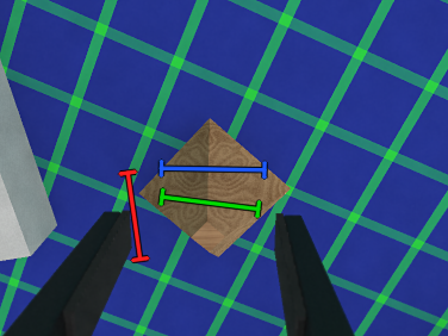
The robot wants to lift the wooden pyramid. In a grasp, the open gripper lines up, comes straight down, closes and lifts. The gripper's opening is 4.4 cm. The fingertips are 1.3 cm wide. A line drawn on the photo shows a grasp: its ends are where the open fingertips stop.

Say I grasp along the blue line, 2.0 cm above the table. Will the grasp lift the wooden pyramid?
No
